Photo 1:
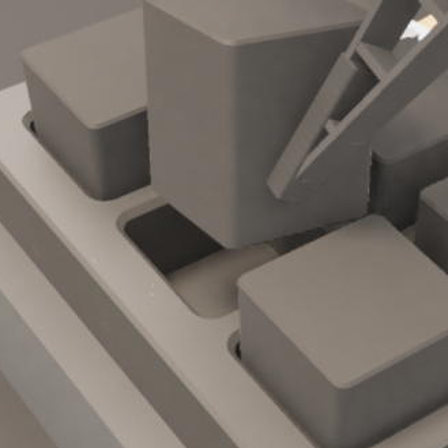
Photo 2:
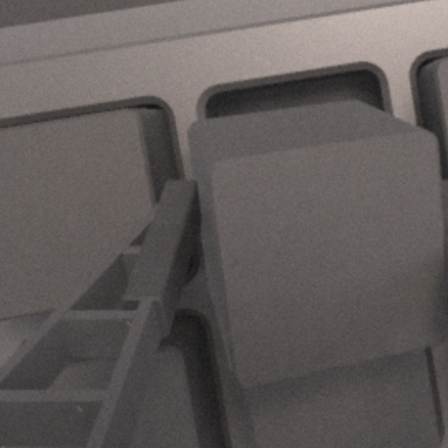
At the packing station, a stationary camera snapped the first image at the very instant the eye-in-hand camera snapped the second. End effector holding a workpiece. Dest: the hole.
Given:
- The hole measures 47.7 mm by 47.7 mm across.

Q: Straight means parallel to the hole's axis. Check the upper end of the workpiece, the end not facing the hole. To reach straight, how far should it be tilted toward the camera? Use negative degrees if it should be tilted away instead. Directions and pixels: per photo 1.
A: 16°
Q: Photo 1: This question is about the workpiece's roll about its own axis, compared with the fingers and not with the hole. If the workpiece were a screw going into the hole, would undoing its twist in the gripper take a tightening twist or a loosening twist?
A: It would take a tightening twist of 5 degrees.
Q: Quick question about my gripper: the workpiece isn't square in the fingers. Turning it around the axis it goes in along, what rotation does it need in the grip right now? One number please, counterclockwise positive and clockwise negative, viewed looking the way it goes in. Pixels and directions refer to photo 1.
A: -5°
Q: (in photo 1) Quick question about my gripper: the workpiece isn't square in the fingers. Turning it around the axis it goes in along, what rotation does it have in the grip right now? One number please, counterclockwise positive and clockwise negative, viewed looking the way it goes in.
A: 5°
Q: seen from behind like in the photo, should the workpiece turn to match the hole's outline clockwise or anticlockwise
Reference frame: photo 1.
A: anticlockwise
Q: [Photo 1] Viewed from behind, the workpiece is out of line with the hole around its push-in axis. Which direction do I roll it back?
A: Counterclockwise
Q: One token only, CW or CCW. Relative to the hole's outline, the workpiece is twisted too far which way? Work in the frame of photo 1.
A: CW
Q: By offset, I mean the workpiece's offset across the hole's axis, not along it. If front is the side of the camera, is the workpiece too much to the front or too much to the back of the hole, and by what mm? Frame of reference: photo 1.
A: Too much to the front, 1.3 mm.
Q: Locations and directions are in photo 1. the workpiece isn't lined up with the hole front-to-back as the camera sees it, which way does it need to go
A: back, away from the camera
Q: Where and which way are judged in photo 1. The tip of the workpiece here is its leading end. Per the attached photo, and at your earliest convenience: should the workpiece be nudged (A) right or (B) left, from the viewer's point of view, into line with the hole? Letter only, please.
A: B
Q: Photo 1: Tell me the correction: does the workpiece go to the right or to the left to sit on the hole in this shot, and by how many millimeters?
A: To the left, 7.3 millimeters
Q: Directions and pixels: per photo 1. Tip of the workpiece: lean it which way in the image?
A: Right
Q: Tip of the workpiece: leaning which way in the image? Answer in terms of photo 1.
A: Left
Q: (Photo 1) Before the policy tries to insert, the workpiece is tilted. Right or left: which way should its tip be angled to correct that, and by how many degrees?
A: Right, 2 degrees
